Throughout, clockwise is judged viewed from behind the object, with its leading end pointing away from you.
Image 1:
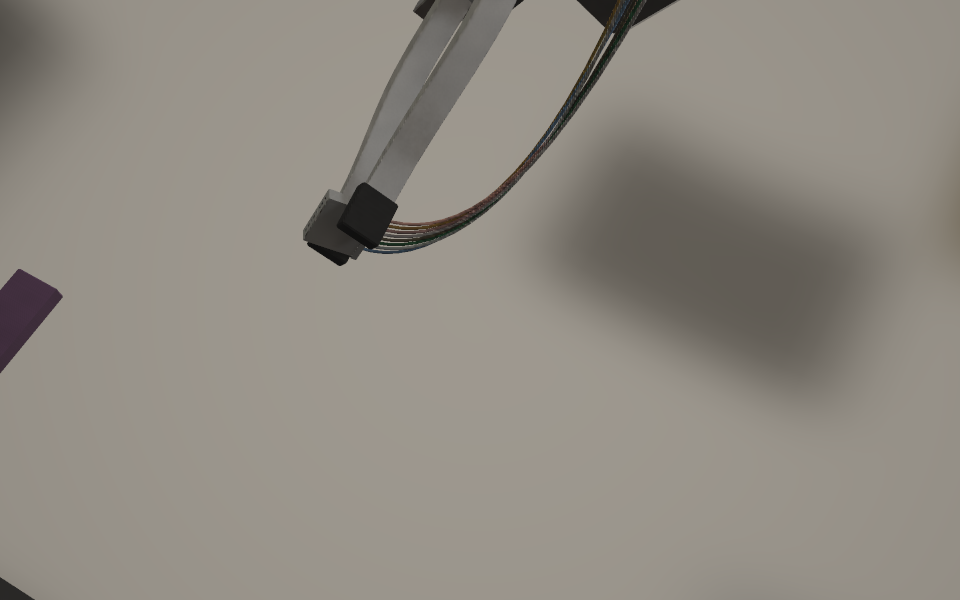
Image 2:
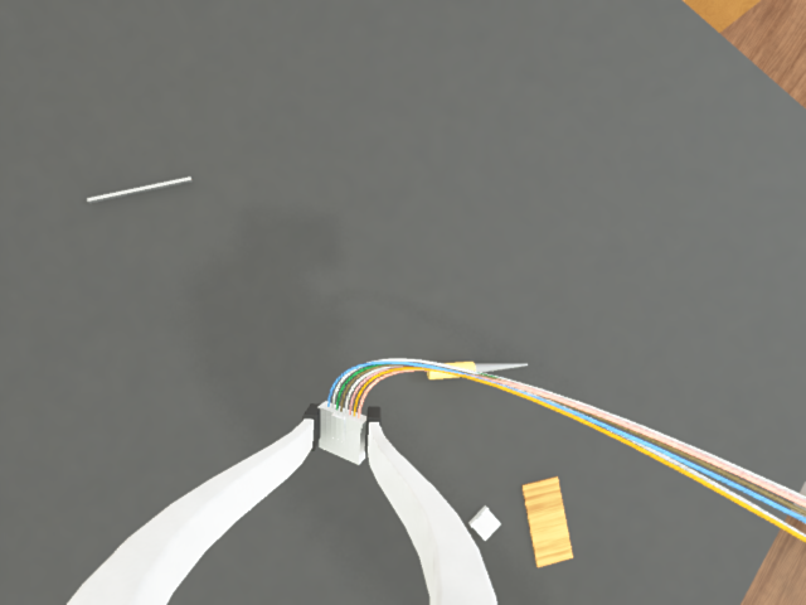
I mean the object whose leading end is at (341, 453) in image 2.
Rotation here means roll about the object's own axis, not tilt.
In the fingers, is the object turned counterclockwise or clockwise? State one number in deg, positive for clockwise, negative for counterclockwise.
29

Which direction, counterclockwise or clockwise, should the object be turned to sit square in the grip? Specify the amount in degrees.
counterclockwise, 29°
